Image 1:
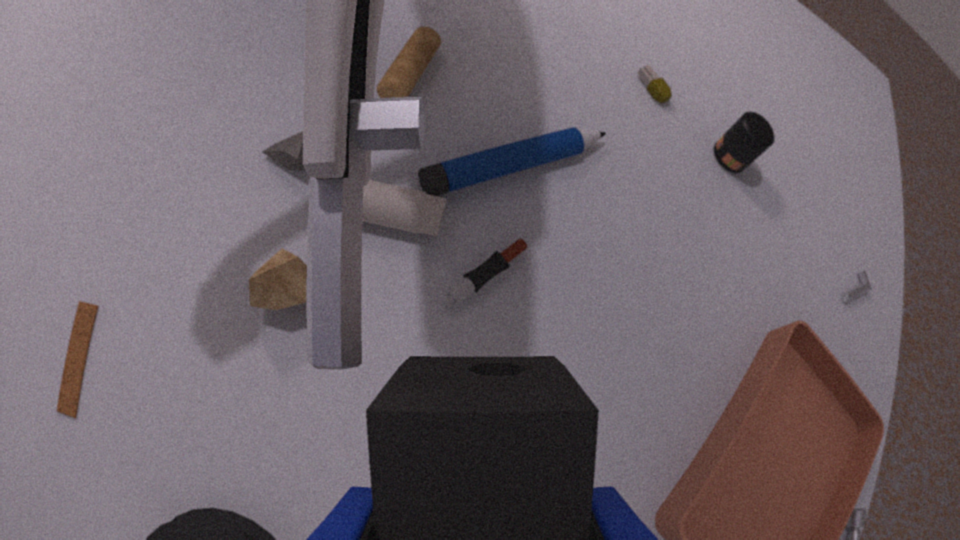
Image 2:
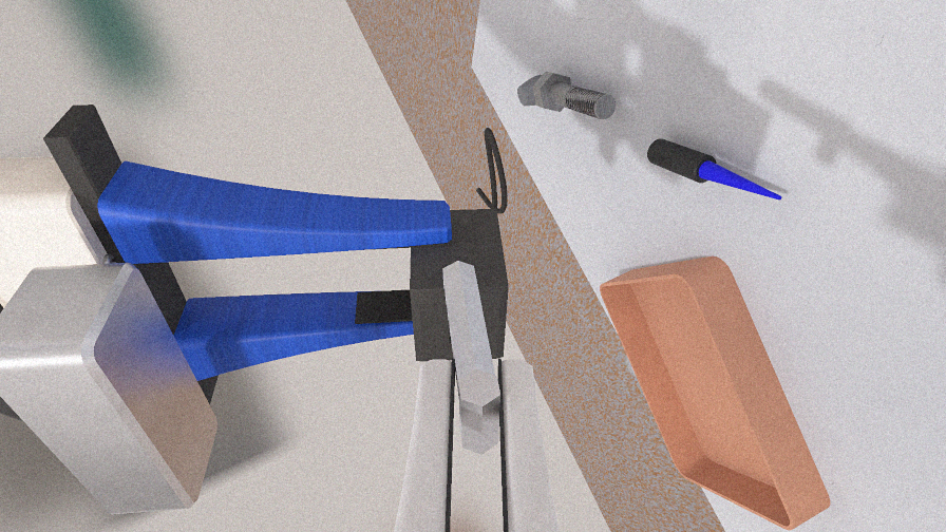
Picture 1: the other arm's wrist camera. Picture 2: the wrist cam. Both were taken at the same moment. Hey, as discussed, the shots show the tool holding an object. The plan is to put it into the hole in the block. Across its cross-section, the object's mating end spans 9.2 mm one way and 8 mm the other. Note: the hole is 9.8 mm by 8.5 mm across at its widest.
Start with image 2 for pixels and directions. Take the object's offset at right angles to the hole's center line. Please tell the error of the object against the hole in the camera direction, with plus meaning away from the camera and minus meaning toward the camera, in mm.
-25.8 mm

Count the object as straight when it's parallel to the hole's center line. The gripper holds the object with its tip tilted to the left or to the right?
The tip is tilted to the left.
